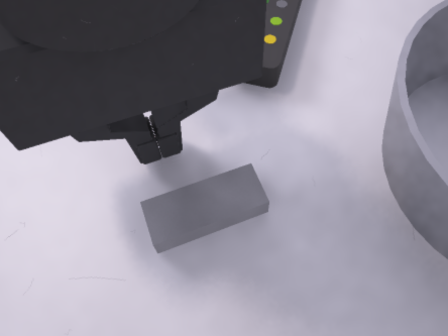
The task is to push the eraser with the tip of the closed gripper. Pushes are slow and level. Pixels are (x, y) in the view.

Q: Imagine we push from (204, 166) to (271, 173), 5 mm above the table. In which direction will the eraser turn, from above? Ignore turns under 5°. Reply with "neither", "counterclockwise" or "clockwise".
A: clockwise
